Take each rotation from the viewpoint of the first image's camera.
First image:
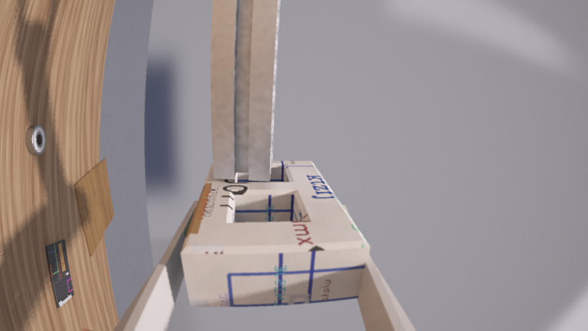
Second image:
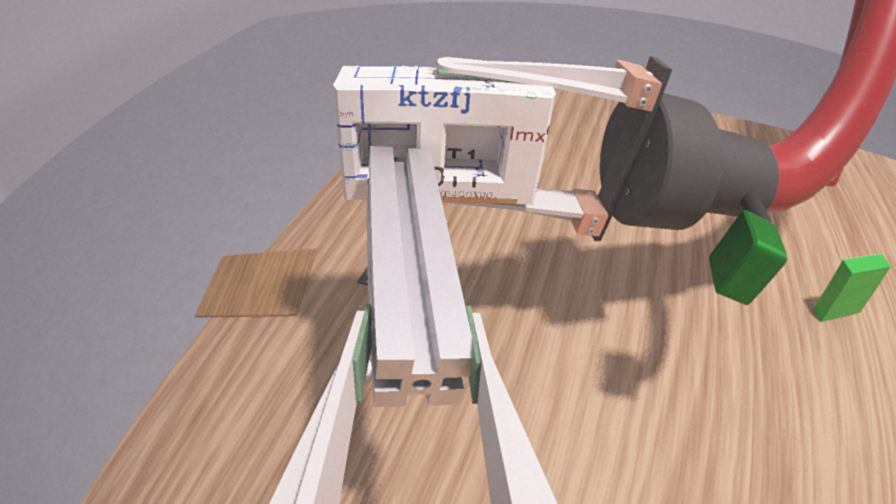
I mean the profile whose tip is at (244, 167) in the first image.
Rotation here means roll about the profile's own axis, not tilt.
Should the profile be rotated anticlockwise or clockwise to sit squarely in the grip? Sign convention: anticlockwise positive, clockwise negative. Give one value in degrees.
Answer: 7
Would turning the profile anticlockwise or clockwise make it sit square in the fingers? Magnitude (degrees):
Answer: 7° anticlockwise
